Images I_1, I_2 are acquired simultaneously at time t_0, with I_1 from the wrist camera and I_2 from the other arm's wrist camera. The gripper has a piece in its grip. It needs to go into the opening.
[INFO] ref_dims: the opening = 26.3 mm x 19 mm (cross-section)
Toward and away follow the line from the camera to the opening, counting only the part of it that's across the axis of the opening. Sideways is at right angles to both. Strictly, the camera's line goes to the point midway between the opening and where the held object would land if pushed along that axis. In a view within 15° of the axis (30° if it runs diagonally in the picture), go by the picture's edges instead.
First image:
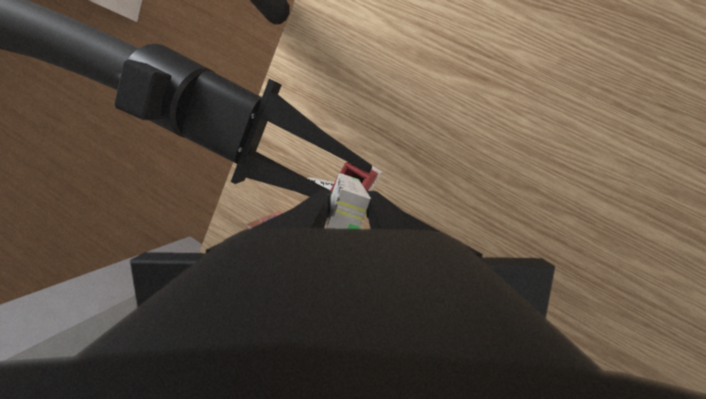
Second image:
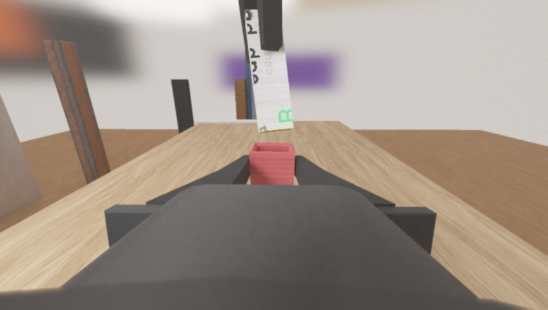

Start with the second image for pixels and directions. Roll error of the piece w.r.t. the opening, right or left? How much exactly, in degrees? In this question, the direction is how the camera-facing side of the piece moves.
right, 10 degrees
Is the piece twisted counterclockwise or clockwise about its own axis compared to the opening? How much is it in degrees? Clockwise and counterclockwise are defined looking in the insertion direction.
counterclockwise, 10 degrees
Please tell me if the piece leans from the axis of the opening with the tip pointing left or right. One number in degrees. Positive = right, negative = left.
7
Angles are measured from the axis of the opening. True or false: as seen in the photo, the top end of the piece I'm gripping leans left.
True
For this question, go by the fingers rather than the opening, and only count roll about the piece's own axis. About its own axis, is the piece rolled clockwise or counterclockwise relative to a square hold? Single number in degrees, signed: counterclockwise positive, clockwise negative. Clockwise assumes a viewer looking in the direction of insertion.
-19
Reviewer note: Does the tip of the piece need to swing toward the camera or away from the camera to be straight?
The tip needs to swing 16° away from the camera.
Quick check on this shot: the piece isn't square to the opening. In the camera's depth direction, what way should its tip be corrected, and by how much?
Away from the camera, 16°
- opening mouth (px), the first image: [348, 185]
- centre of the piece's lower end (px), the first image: [344, 189]
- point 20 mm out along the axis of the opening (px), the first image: [342, 188]
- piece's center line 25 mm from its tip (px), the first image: [345, 194]
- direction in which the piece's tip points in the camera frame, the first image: [-0.06, -0.19, 0.98]
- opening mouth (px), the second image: [272, 147]
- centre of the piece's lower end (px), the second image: [275, 130]
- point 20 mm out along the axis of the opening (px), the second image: [272, 122]
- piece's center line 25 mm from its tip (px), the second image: [271, 98]
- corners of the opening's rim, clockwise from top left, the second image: [257, 143], [289, 143], [289, 151], [254, 150]
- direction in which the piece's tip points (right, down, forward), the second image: [0.12, 0.99, 0.05]
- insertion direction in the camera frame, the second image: [0.00, 0.94, 0.33]
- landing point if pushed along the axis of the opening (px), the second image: [275, 146]
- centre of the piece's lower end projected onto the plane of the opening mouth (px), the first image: [348, 187]
